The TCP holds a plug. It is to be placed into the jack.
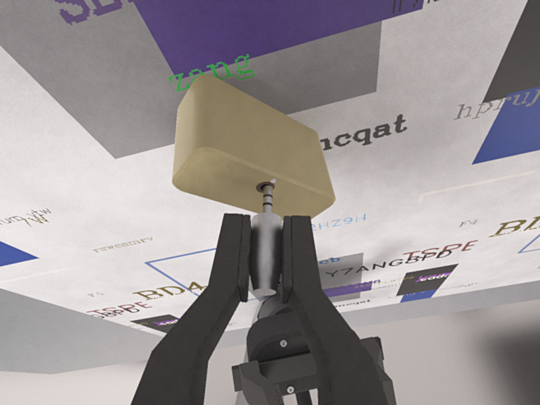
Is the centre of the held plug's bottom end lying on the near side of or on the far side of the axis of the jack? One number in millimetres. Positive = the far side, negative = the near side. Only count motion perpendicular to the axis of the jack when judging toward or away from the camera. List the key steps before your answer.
Tip at [268, 187], jack at [265, 187]
Gap along the axis ≈ 0.3 mm
Pushed straight in, it lands at [268, 186]
Its miss has a component of 0.5 px to the near side
Scale that way ≈ 1.61 px/mm
Offset = 0.5 / 1.61 = 0.3 mm
Answer: -0.3
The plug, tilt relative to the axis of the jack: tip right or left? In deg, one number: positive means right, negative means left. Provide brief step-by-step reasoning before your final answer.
Tip at [268, 187]
30 mm back along its center line: [265, 265]
If it were straight, that would be at [278, 264]
The difference has a component of 12.7 px left
At about 3.21 px/mm, that's 12.7 / 3.21 = 4.0 mm
Its rear end leans asin(4.0 / 30) = 8° that way, so its tip points right
Answer: 8
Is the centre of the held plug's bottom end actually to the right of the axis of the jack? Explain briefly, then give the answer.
Tip at [268, 187], jack at [265, 187]
Gap along the axis ≈ 0.3 mm
Pushed straight in, it lands at [268, 186]
Its miss has a component of 2.8 px right
Scale that way ≈ 2.74 px/mm
Offset = 2.8 / 2.74 = 1.0 mm
Answer: Yes
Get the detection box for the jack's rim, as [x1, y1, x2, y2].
[259, 184, 270, 190]
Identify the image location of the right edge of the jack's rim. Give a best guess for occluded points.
[270, 186]
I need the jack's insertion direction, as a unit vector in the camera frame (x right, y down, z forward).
[-0.10, -0.83, 0.54]
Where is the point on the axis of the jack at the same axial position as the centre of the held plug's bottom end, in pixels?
[265, 188]
